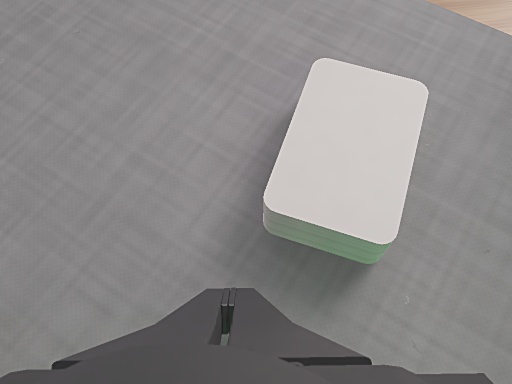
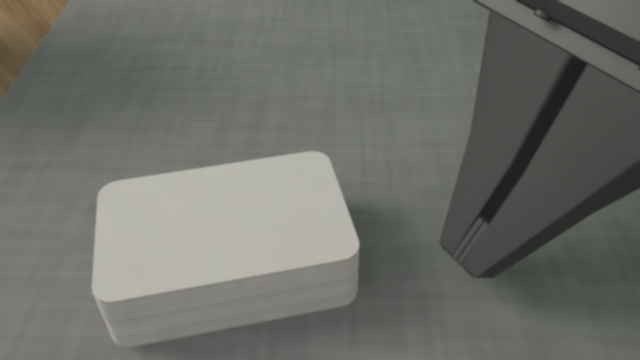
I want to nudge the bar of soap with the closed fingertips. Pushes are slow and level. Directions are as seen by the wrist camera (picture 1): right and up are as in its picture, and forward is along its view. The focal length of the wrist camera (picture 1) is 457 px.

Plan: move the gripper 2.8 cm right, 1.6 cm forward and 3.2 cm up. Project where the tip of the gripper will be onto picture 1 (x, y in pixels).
(302, 210)

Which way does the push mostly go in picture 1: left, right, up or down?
up

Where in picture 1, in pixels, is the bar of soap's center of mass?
(345, 156)

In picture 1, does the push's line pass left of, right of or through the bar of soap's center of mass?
Through it

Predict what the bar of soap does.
It slides along with almost no turn.
